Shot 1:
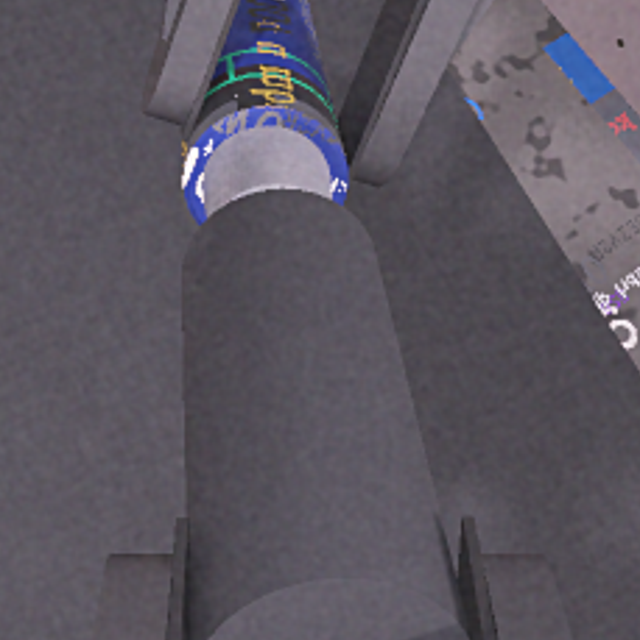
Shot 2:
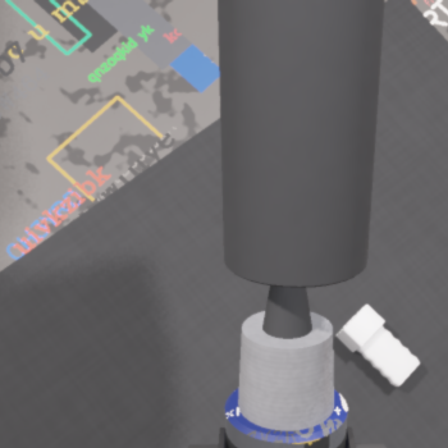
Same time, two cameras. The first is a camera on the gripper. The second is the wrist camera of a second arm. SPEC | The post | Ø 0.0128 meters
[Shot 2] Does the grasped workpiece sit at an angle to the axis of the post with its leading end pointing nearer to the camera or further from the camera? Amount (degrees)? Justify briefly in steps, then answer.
Leading end at (295, 261)
20 mm back along its center line: (298, 84)
If it were straight, that would be at (298, 84)
The difference has a component of 0.0 px nearer to the camera
At about 1.17 px/mm, that's 0.0 / 1.17 = 0.0 mm
Its rear end leans asin(0.0 / 20) = 0° that way
Answer: 0°
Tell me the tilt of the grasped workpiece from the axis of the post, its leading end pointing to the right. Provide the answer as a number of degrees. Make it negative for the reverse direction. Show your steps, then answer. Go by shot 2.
Leading end at (295, 261)
20 mm back along its center line: (298, 84)
If it were straight, that would be at (298, 84)
The difference has a component of 0.0 px to the right
At about 9.41 px/mm, that's 0.0 / 9.41 = 0.0 mm
Its rear end leans asin(0.0 / 20) = 0° that way
Answer: 0
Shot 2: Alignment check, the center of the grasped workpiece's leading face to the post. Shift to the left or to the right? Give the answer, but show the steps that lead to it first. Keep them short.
Leading end at (295, 261), post at (288, 272)
Gap along the axis ≈ 2.2 mm
Pushed straight on, it lands at (295, 278)
Its miss has a component of 7.0 px to the right
Scale that way ≈ 8.28 px/mm
Offset = 7.0 / 8.28 = 0.8 mm
Answer: Left
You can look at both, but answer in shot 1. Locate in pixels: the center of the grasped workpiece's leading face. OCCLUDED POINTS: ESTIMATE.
(279, 274)
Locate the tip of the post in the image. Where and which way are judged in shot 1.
(278, 280)
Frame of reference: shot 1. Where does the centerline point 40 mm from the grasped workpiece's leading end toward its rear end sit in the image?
(322, 592)
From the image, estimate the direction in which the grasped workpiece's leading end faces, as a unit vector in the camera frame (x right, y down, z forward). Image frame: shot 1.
[-0.06, -0.50, 0.87]
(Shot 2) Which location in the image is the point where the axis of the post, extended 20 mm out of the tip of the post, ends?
(290, 103)
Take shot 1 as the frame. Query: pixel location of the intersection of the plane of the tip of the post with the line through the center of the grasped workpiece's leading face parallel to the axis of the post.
(278, 261)
